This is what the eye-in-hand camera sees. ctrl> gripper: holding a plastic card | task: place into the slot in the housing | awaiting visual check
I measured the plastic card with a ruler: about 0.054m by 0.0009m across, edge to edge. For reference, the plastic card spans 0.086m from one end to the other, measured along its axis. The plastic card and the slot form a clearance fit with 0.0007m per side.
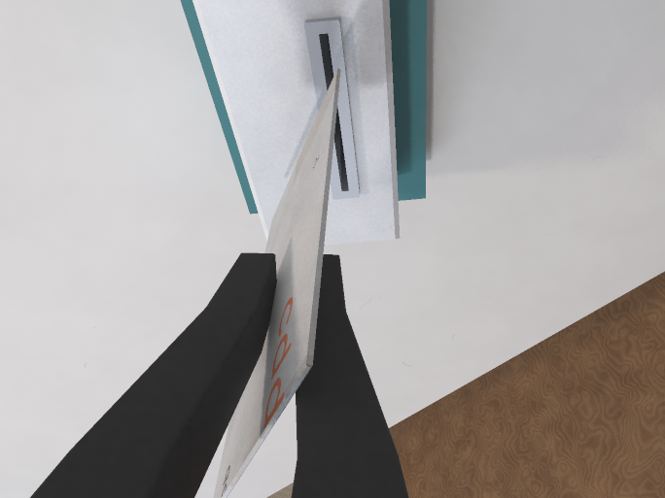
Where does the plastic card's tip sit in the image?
[302, 152]

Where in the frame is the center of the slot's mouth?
[335, 122]

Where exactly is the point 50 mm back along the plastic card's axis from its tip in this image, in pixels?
[279, 286]

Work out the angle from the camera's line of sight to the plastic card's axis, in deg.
34°

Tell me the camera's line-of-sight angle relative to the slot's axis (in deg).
35°

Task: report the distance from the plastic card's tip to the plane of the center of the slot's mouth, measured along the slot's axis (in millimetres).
13.7 mm

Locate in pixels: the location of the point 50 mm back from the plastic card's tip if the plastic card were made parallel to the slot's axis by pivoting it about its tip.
[295, 299]

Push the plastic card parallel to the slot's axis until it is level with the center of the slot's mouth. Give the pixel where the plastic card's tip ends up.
[304, 122]

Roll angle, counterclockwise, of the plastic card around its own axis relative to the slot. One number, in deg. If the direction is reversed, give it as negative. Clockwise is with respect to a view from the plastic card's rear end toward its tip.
-28

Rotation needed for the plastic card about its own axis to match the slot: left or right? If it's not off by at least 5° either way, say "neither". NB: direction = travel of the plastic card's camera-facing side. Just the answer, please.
Left

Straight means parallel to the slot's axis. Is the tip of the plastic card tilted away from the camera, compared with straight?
Yes

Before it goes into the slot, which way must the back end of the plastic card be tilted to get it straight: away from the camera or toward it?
The back end must be tilted 5° away from the camera.

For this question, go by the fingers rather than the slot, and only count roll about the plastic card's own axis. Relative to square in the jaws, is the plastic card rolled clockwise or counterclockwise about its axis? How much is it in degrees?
Clockwise, 23°

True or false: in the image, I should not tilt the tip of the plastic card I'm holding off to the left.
False

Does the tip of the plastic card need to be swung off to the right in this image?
No.
